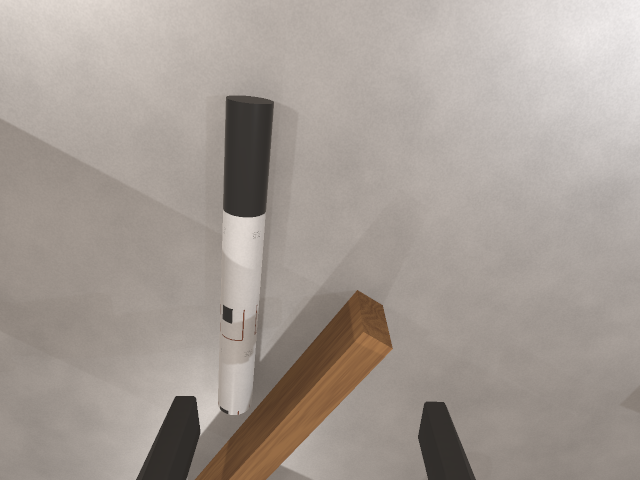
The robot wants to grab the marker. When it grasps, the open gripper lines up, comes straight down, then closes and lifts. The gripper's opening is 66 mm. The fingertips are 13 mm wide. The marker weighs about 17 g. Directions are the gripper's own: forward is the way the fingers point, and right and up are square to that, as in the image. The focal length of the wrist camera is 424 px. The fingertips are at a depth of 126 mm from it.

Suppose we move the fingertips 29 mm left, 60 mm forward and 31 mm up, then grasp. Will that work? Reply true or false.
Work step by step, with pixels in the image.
Open fingertips: (156, 231) and (324, 236)
Their height above the table: 7 mm
Way in: clear.
The fingers overlap it by 9 mm from their tips.
Width at the pads: 16 mm
Once gripped, the pads press on it head-on.
Weight: about 17 g
Center of mass: (241, 276), 18 mm horizontally from the middle of where it's gripped
The pads can hold that.
Answer: true

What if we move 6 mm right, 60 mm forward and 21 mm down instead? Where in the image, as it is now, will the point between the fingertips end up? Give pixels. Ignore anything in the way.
(324, 342)

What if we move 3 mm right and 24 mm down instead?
(317, 470)
